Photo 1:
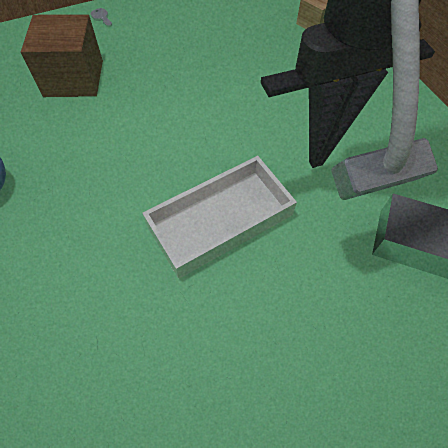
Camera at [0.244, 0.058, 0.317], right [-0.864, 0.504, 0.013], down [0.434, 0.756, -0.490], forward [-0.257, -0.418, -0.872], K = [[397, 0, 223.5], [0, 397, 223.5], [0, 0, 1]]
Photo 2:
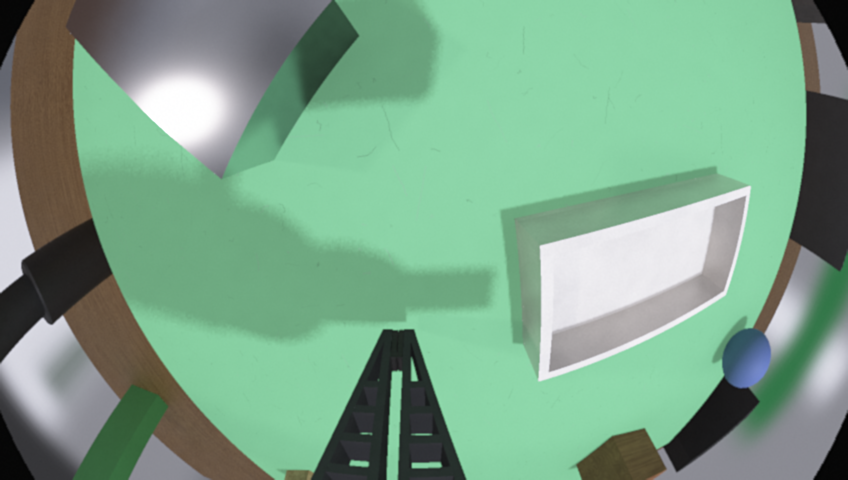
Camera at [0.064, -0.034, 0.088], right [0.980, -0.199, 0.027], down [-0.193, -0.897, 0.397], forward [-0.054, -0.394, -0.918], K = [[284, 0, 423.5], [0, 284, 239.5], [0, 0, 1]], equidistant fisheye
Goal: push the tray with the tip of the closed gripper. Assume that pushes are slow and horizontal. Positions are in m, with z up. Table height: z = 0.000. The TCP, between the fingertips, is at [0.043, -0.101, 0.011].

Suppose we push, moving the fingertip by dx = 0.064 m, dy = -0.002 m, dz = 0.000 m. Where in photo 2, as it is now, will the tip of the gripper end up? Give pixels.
[569, 303]

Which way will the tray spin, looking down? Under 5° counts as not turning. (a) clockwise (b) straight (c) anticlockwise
b
